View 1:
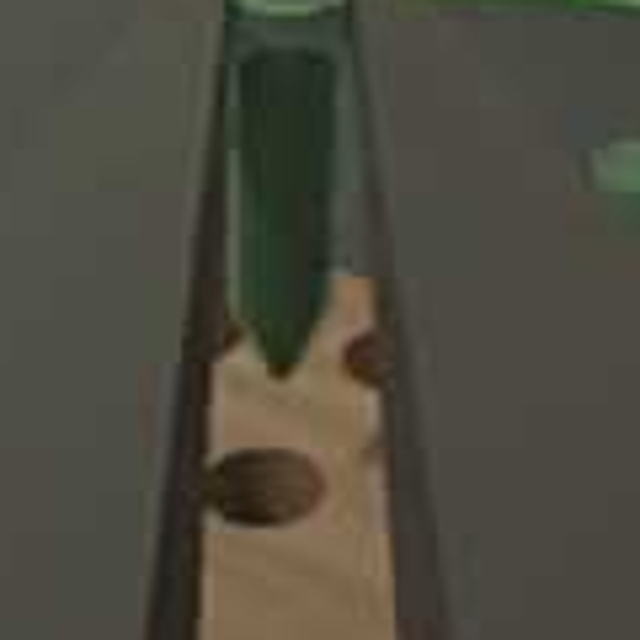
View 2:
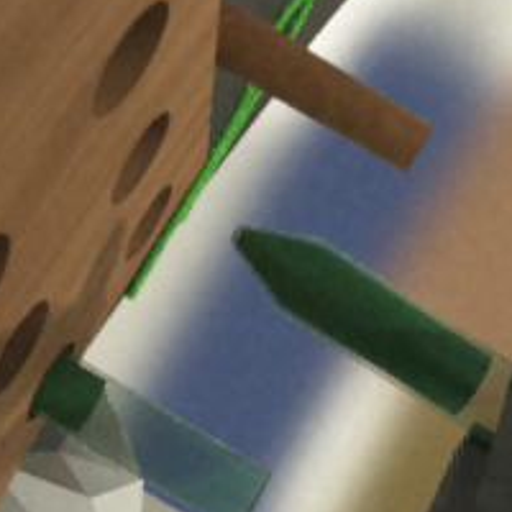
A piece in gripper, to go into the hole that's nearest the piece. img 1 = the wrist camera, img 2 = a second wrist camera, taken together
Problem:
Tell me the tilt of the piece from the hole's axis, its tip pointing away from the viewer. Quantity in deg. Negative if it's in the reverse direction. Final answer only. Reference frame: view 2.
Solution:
0.7

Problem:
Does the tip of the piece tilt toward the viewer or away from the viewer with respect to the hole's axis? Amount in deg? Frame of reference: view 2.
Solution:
0.7° away

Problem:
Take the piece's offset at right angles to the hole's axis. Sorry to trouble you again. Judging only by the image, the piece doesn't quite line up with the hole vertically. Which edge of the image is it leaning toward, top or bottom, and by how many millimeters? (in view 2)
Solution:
Bottom, 2.5 mm

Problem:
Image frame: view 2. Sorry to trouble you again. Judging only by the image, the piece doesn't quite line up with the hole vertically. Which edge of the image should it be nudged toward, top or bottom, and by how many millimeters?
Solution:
Top, 2.5 mm

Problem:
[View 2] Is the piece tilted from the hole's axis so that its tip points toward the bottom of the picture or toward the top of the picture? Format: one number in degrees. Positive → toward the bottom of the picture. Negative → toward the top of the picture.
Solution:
-2.4

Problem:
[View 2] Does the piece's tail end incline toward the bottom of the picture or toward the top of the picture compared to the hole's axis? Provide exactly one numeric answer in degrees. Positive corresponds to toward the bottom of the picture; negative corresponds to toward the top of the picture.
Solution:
2.4

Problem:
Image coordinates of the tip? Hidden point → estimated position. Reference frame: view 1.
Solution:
(280, 376)

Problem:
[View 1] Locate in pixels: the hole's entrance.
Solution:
(262, 486)

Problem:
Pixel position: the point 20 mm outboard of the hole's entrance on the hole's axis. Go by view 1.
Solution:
(259, 373)

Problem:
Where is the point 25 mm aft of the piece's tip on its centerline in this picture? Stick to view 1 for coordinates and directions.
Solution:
(284, 216)

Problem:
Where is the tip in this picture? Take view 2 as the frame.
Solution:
(235, 233)

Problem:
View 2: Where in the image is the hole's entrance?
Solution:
(140, 158)

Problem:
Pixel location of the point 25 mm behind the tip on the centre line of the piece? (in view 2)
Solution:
(367, 318)

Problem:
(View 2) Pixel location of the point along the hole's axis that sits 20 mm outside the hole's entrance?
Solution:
(246, 221)

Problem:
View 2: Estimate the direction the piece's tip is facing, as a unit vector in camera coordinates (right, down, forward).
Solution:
[-0.83, -0.54, -0.15]

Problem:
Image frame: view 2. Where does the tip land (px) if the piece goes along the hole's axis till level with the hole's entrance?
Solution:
(134, 172)

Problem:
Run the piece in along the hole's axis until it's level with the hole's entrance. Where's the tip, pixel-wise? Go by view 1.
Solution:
(282, 485)
